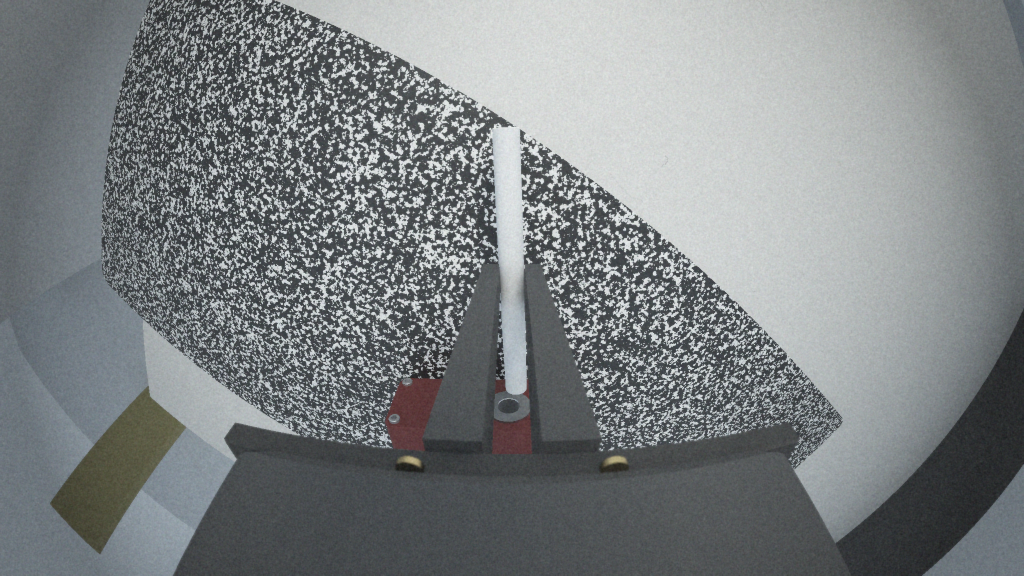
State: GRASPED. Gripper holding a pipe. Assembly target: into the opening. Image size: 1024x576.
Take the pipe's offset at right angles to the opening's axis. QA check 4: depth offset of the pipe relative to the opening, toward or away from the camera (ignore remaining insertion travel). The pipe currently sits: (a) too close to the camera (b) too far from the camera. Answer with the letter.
a
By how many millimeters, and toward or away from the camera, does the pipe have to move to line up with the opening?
3.3 mm away from the camera.
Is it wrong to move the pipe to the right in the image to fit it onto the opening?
Yes
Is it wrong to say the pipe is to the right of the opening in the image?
No
